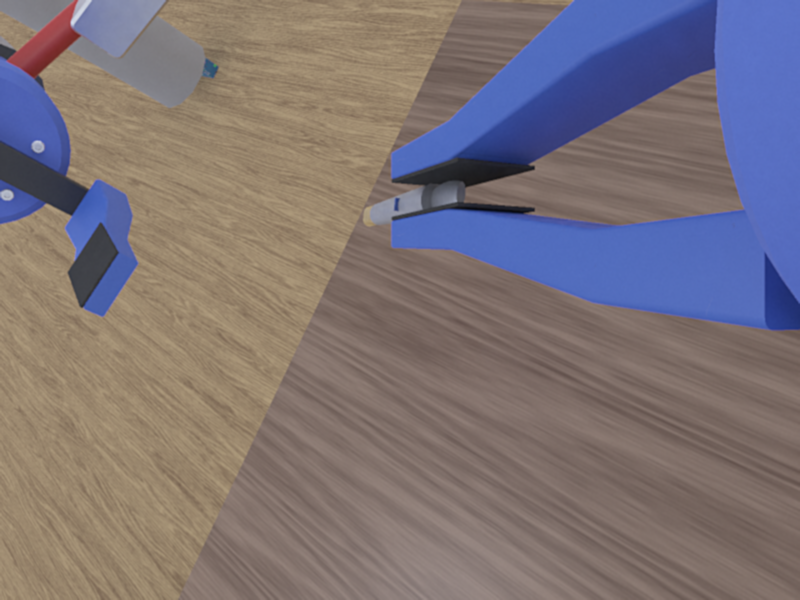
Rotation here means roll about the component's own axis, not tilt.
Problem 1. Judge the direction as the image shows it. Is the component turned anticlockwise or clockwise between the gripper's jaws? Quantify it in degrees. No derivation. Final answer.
clockwise, 6°

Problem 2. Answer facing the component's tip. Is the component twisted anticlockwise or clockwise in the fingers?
anticlockwise
